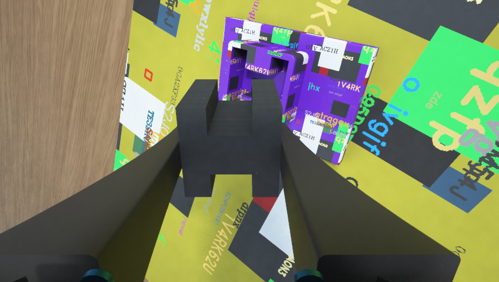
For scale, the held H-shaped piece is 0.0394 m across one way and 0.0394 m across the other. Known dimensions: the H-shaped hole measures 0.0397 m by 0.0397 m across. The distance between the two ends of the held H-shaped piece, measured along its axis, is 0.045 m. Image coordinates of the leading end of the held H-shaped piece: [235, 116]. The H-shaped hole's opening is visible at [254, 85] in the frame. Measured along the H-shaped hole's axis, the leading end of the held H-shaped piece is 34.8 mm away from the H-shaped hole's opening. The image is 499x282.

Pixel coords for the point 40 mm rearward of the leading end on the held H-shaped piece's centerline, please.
[231, 149]
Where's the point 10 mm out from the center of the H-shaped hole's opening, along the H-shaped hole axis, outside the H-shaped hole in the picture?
[245, 88]
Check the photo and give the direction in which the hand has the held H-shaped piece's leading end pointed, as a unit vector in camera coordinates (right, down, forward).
[0.00, -0.42, 0.91]
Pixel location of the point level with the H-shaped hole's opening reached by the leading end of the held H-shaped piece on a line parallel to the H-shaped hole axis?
[266, 102]
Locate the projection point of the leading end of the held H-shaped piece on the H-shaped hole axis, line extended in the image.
[220, 96]
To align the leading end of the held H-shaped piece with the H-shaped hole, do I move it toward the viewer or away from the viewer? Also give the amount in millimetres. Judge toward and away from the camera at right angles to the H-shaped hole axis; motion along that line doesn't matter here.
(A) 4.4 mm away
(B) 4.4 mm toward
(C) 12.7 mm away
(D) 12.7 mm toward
A
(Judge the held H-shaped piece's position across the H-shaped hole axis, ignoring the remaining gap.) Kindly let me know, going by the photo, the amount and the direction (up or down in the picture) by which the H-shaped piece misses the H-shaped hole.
Down, 12.6 mm
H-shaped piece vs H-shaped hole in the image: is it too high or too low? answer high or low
low
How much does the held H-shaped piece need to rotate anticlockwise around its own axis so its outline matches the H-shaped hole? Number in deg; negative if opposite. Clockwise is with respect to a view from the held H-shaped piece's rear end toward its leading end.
-9
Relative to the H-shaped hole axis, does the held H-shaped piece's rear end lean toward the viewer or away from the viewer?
Toward
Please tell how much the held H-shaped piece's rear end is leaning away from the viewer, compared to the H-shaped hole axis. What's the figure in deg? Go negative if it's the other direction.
-28
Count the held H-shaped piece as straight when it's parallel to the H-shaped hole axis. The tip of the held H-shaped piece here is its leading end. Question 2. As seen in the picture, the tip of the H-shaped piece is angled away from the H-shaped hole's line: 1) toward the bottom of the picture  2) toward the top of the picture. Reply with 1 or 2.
2
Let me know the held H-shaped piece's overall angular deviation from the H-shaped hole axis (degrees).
32°
